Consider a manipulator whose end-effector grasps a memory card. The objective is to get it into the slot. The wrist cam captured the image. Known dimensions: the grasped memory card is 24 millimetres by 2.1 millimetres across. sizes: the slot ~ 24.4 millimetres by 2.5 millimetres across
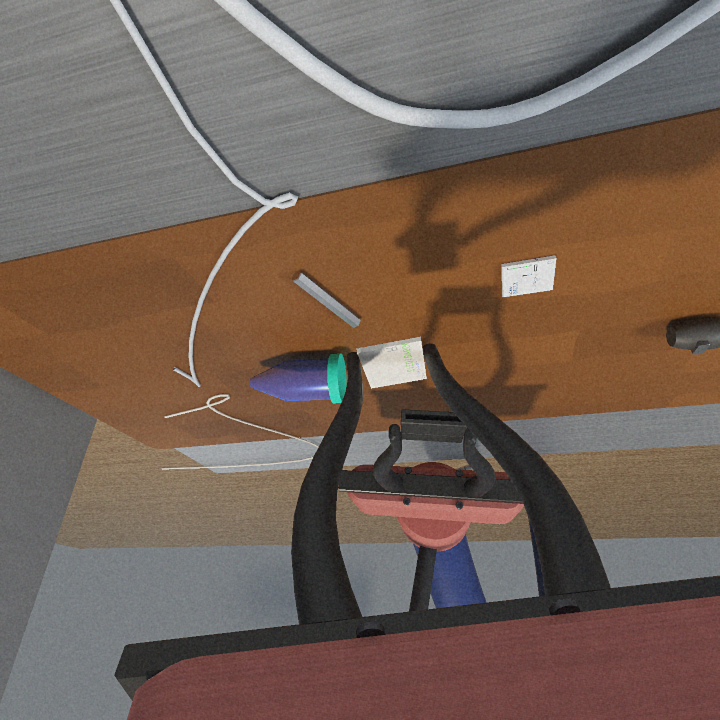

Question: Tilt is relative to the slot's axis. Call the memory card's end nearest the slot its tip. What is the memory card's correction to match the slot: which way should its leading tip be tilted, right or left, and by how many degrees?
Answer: Left, 5 degrees
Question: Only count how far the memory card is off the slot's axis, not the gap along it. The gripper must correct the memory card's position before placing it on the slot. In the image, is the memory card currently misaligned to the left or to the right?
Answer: To the left
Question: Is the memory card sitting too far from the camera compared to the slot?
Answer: Yes
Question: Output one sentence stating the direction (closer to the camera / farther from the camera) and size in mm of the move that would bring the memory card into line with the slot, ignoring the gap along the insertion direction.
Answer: Move it 11.6 mm closer to the camera.
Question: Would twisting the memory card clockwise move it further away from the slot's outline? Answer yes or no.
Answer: No
